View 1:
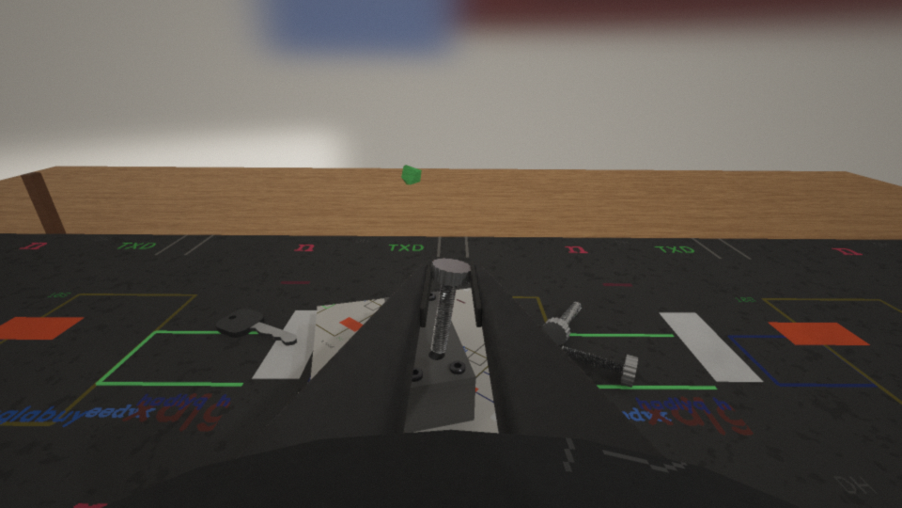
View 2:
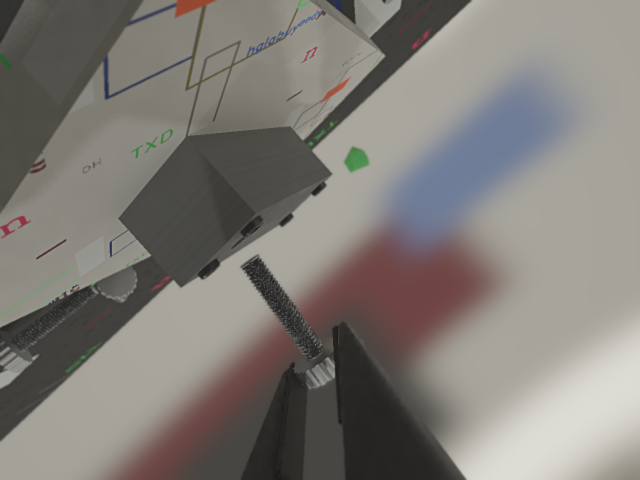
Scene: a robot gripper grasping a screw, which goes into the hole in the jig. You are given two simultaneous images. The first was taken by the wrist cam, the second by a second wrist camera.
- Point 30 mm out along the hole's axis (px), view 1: (436, 288)

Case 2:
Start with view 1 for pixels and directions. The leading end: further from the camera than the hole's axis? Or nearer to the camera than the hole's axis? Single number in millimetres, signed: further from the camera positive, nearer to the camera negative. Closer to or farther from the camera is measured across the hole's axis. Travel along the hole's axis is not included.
-3.7

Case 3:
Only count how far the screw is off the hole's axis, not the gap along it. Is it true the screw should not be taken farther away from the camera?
No

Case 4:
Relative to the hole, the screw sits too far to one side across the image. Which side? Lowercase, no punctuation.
right

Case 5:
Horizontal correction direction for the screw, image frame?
left

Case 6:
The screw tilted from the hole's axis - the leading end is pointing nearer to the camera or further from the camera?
Nearer

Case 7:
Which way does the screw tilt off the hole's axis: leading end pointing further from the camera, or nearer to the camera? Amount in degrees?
Nearer, 6°
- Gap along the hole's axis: 5.4 mm
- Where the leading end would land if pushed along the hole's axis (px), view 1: (438, 360)
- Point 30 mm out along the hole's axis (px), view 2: (319, 328)
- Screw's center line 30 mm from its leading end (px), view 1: (450, 276)
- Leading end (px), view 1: (438, 349)
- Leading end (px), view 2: (249, 260)
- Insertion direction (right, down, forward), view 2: [-0.67, -0.74, -0.01]
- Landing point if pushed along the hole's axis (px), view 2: (234, 244)
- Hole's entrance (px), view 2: (240, 240)
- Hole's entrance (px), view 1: (436, 354)
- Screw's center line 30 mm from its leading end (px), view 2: (317, 355)

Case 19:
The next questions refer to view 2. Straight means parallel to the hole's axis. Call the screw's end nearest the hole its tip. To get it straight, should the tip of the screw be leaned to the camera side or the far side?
Lean it 9° to the far side.

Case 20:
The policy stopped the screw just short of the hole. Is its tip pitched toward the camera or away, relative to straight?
Its tip is pitched toward the camera.
